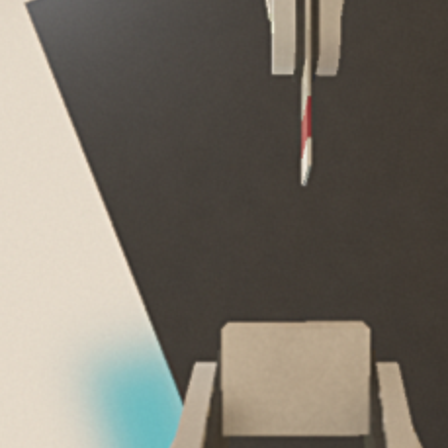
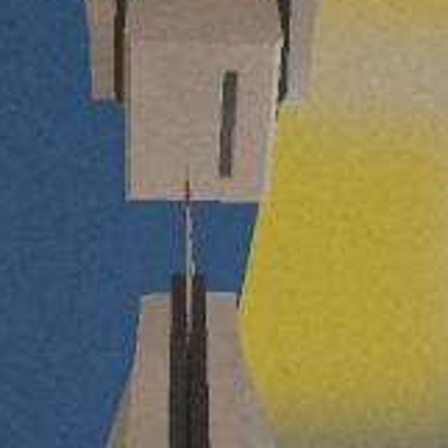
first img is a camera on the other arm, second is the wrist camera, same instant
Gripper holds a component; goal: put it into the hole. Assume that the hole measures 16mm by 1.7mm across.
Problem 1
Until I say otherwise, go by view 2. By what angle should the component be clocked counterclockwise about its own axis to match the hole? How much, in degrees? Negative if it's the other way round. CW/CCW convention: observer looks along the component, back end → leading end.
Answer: -3.5
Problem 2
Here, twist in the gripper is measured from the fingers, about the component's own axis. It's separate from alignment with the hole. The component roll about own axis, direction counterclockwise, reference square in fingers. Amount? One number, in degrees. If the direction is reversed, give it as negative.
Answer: 0.0
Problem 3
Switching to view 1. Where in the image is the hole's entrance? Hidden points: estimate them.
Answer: (273, 324)
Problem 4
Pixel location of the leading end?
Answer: (306, 176)
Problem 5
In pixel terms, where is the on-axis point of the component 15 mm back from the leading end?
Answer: (306, 77)
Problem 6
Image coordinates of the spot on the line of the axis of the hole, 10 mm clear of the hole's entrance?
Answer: (272, 260)
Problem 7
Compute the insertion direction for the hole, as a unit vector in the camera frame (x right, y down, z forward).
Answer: [0.00, 1.00, 0.07]
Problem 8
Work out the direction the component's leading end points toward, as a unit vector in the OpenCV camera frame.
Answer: [0.00, 1.00, 0.07]
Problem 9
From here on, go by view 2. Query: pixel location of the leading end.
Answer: (189, 217)
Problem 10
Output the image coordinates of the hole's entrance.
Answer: (227, 126)
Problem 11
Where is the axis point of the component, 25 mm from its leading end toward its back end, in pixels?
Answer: (189, 343)
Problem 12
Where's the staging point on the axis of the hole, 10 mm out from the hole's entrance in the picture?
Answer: (229, 162)
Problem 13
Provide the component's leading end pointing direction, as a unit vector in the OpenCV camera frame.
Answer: [0.00, -0.62, 0.79]
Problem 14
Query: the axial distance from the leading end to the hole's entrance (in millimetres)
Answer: 23.1 mm
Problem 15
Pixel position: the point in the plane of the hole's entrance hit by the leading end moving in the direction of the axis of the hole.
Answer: (188, 129)
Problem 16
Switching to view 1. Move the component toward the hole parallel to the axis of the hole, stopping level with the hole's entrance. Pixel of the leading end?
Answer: (306, 324)
